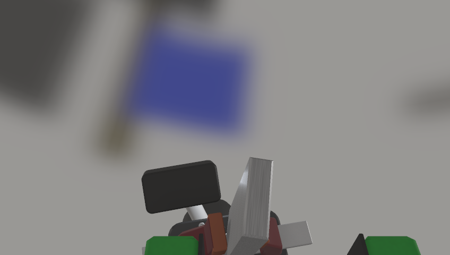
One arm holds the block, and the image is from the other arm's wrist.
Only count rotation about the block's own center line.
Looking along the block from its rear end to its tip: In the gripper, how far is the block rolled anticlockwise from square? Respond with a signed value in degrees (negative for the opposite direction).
17
